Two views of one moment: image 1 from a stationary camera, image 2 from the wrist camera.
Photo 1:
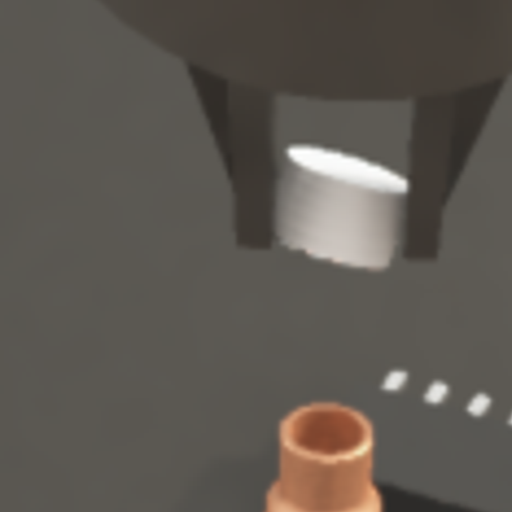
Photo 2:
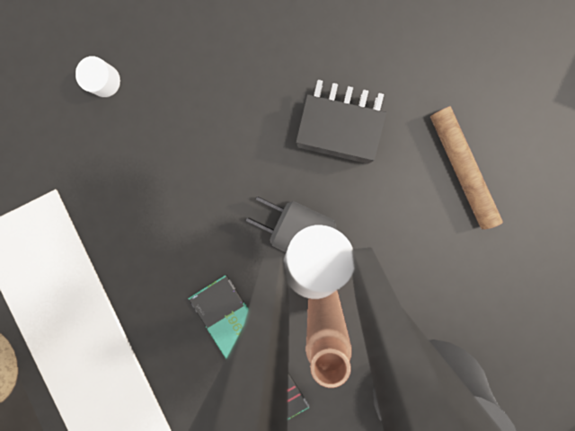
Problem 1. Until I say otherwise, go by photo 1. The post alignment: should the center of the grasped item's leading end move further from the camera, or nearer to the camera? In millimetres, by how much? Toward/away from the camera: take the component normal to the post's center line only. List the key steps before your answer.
Photo 1: leading end at (327, 247), post at (327, 431)
Photo 2: leading end at (313, 267), post at (330, 368)
Let g be the gap along the axis, d the offset away from photo 1's camera, and s the offset to the right in photo 1
s ≈ -1.1 mm
In photo 1 it looks 26.6 mm out along the axis: 0.79 g + 0.61 d = 26.6
In photo 2 it looks -28.0 mm out along the axis: 0.45 g - 0.89 d - 0.03 s = -28.0
Solving: g = 6.7 mm, d = 34.9 mm
So: nearer, 34.9 mm

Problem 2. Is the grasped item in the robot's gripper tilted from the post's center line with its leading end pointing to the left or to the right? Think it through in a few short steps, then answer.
Leading end at (327, 247)
10 mm back along its center line: (347, 181)
If it were straight, that would be at (330, 189)
The difference has a component of 16.4 px to the right
At about 6.94 px/mm, that's 16.4 / 6.94 = 2.4 mm
Its tail end leans asin(2.4 / 10) = 14° that way, so its leading end points to the left
So: left

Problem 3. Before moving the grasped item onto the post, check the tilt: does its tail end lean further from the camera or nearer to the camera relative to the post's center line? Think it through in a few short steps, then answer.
If it were straight, the grasped item would be seen about 55° from end-on
It's seen about 79° from end-on
Its tail end leans 79 - 55 = 24° further from the camera, so its leading end points nearer to the camera
So: further

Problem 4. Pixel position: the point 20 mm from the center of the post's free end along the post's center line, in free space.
(332, 314)

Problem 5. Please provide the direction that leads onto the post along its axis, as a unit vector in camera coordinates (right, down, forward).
[-0.07, 0.71, 0.70]

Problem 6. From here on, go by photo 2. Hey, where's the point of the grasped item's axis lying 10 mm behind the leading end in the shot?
(320, 259)

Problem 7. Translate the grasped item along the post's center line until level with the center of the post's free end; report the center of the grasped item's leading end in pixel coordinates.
(313, 263)

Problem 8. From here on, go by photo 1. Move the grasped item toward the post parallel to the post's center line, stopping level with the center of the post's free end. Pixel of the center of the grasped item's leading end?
(326, 285)

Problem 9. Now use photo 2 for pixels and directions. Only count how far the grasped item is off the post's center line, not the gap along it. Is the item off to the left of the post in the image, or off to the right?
It's off to the left.

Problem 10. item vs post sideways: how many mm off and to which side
3.0 mm, left
